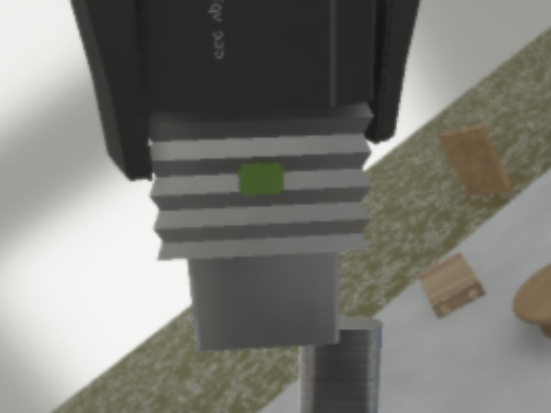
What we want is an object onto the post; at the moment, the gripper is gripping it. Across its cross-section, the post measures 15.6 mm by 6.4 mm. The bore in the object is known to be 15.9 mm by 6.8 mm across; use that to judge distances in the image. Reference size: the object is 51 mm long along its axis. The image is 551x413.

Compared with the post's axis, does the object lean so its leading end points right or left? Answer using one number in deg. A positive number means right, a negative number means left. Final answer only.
+1.2

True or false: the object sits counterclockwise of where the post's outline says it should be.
True.

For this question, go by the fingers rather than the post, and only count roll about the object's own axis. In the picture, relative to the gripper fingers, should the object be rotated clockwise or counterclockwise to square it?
It should be rotated counterclockwise.

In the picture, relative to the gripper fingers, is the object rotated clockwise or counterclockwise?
It's rotated clockwise.

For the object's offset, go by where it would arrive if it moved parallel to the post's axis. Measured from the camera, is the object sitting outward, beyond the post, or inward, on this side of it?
Inward

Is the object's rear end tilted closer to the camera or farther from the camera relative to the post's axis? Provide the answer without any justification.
Closer

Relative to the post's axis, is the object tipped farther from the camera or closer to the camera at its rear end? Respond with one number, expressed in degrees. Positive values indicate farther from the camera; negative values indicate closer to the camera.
-3.0
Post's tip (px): [341, 323]
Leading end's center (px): [265, 330]
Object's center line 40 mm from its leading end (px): [253, 77]
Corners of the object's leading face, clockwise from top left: [197, 318], [328, 310], [340, 344], [195, 353]
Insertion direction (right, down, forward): [0.00, 0.91, 0.42]
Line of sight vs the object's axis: 65.9 degrees
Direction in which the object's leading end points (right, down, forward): [0.02, 0.88, 0.47]
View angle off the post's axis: 69.4 degrees
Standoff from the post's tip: 0.0031 m
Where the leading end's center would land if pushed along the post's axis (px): [266, 347]
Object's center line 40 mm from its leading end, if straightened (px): [260, 76]
